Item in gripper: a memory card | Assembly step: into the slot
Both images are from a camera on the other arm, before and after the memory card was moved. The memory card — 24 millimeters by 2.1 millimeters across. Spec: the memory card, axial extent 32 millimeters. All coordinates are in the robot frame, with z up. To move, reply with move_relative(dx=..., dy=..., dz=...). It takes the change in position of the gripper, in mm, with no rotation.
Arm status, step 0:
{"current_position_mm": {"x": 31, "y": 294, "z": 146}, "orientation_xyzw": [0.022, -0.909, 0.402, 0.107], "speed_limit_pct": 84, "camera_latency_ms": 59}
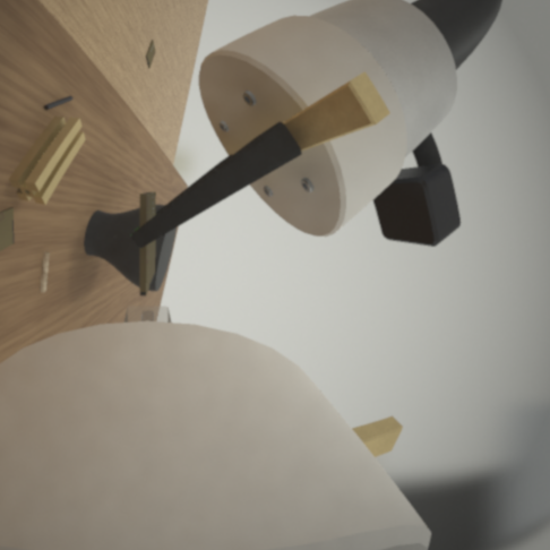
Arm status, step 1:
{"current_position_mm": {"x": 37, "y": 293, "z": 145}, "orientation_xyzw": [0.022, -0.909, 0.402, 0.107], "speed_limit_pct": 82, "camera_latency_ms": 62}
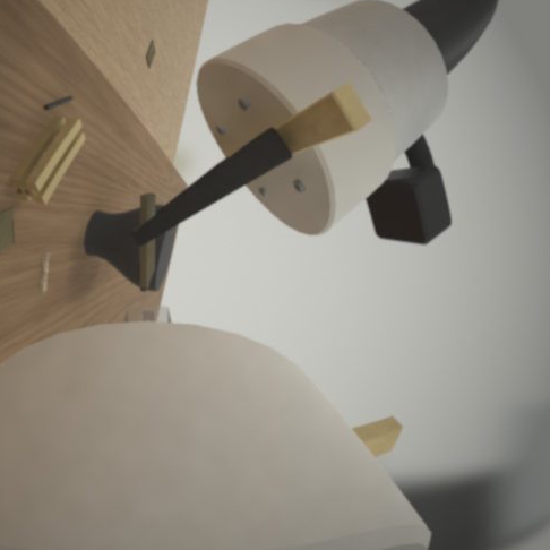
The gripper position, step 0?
{"x": 31, "y": 294, "z": 146}
